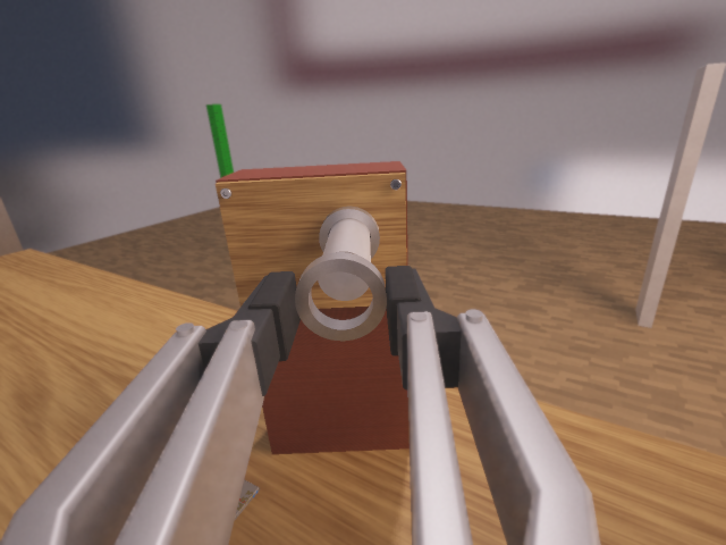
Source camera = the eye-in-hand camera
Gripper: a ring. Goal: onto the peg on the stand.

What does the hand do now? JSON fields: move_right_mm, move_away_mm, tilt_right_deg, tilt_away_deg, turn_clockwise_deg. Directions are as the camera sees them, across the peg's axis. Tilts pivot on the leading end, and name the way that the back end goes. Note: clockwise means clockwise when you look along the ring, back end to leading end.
{"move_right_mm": 0.0, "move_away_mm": 0.1, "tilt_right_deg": 0, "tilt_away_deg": 0, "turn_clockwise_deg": 0}
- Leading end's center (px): [342, 293]
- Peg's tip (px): [344, 276]
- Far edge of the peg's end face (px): [341, 300]
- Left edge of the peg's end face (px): [317, 273]
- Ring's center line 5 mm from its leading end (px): [341, 298]
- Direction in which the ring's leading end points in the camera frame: [-0.01, -0.39, 0.92]
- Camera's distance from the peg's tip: 16.2 cm
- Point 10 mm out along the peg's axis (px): [343, 286]
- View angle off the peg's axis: 24°
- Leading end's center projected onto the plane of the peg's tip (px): [344, 276]
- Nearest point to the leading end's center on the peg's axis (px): [342, 293]
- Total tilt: 0°
